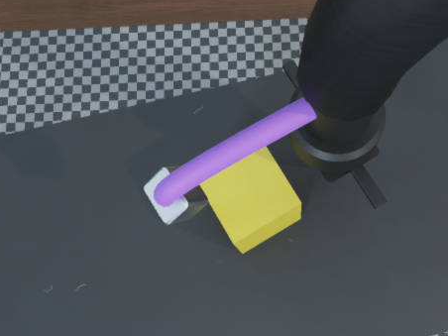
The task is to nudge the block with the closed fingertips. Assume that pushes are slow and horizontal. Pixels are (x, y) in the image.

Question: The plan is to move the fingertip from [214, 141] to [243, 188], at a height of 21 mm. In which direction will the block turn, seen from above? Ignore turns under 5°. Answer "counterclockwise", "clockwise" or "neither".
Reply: neither

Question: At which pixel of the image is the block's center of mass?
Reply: [251, 200]
